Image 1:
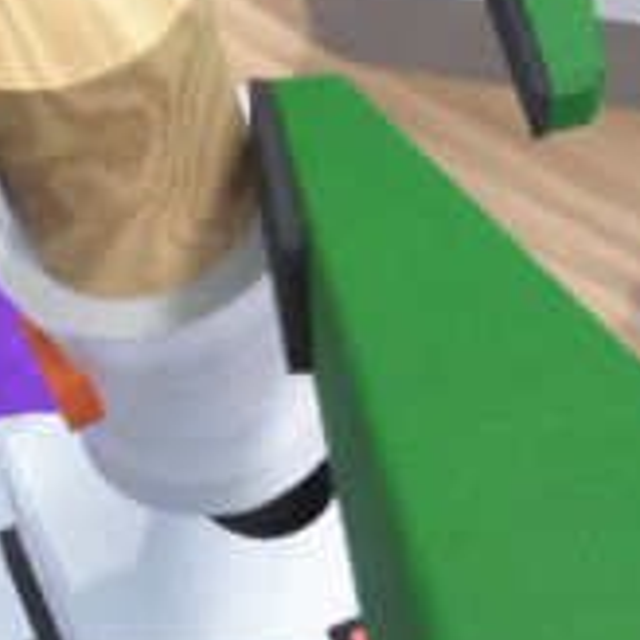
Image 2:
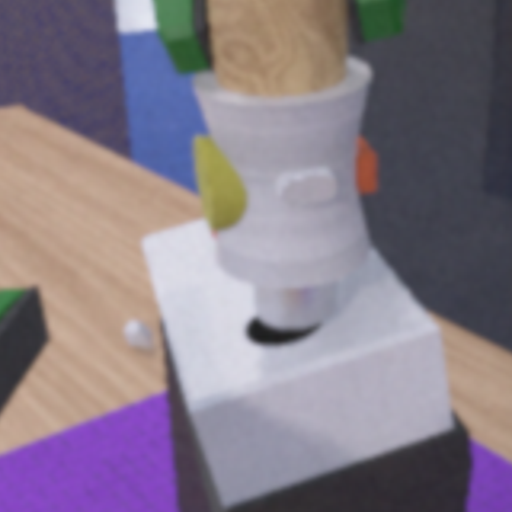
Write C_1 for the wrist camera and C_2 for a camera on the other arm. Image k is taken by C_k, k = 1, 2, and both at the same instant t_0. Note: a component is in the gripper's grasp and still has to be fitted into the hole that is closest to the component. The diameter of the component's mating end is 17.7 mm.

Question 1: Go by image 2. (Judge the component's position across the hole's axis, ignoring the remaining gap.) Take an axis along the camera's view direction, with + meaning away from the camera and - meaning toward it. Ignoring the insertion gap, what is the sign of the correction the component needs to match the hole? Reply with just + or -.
+
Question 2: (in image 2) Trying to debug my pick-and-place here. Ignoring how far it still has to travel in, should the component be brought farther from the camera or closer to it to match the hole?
Farther
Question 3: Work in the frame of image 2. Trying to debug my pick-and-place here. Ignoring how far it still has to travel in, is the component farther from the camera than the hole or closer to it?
Closer
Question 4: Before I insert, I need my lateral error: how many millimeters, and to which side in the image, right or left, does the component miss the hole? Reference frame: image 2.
3.1 mm, right
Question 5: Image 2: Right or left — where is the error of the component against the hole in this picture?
Right
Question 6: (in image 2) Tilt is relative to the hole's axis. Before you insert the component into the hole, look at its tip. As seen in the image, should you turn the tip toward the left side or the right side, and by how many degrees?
The right side, 9 degrees
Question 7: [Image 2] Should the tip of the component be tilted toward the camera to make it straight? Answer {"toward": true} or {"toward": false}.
{"toward": true}
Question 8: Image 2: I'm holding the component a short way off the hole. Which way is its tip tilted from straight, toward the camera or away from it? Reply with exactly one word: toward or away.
away
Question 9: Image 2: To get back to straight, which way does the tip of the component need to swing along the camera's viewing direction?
Toward the camera
